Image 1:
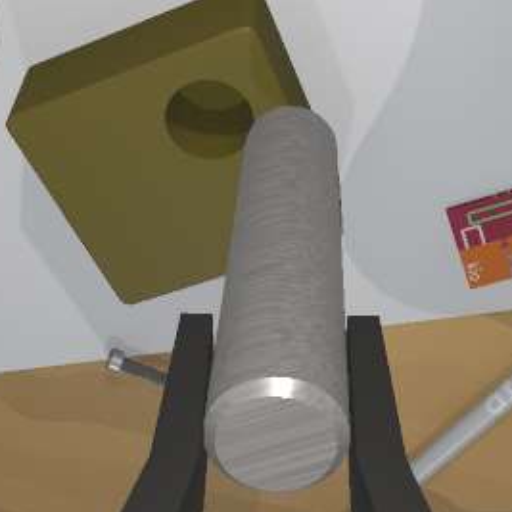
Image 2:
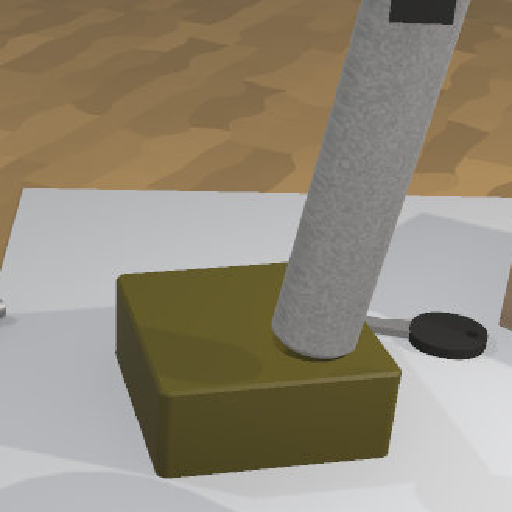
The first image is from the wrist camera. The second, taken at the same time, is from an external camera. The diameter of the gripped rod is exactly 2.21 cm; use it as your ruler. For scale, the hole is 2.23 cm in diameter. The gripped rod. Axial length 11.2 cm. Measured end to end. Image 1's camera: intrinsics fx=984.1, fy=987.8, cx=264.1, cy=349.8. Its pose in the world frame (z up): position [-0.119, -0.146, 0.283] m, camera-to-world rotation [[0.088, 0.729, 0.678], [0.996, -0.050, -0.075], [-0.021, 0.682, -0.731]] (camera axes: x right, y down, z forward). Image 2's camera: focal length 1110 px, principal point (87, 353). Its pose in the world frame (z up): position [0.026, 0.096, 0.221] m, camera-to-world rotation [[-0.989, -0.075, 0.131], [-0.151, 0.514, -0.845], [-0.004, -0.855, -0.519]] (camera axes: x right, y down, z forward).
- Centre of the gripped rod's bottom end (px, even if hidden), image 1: (291, 147)
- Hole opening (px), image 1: (209, 120)
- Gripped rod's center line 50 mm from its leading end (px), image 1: (286, 246)
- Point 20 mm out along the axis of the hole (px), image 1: (204, 164)
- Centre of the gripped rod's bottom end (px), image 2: (311, 339)
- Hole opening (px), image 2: (312, 341)
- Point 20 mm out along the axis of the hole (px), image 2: (319, 277)
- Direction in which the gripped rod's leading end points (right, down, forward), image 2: [-0.15, 0.84, 0.53]
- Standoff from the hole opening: 12 mm
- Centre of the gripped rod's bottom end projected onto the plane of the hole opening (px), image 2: (307, 379)
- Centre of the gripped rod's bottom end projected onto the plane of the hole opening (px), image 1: (291, 121)

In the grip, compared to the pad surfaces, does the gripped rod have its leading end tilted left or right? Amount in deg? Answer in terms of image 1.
Right, 1°

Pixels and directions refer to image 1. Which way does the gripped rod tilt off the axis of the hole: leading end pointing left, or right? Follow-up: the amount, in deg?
Right, 2°

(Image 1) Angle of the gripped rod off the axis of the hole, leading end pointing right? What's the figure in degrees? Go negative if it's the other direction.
2

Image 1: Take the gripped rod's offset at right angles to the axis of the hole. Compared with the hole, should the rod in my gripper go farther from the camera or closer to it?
It should go farther from the camera.

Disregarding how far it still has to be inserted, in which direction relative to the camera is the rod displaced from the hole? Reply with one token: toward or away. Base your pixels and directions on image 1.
toward

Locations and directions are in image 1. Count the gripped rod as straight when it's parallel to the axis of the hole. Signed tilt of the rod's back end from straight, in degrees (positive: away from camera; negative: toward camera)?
-9°

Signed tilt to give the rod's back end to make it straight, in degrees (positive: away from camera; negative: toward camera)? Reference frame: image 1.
+9°
